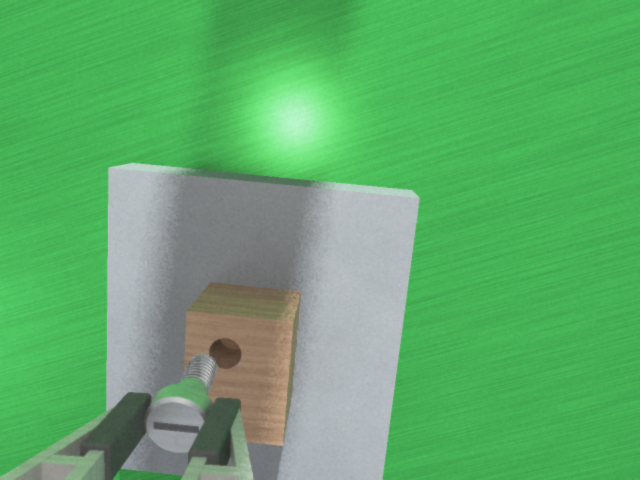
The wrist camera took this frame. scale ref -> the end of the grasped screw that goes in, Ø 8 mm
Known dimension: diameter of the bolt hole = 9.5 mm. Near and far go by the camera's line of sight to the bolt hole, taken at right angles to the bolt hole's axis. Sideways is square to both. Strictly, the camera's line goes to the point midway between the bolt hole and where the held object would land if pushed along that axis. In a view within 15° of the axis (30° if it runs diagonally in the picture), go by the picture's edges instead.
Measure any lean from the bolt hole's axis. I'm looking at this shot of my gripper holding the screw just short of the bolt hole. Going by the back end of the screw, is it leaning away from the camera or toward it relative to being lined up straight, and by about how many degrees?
Away from the camera, 6°
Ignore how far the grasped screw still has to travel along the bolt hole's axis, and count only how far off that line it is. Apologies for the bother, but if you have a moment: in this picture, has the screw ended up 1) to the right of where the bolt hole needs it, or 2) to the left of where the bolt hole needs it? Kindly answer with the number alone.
2
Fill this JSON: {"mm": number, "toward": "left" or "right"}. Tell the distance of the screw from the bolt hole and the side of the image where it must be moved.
{"mm": 3.6, "toward": "right"}
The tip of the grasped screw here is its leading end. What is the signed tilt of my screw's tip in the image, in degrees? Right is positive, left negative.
-3°
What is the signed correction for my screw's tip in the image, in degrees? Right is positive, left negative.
3°
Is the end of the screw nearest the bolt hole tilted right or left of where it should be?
left
